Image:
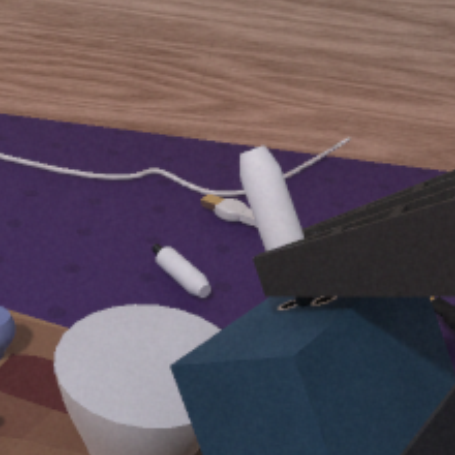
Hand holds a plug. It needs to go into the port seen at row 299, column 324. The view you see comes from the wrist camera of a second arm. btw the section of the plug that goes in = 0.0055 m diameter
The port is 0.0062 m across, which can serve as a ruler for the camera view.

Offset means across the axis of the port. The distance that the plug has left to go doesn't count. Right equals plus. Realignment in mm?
6 mm
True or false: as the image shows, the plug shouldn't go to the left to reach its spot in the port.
True
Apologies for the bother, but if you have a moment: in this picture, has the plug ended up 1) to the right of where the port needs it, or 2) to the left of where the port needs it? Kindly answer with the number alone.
2
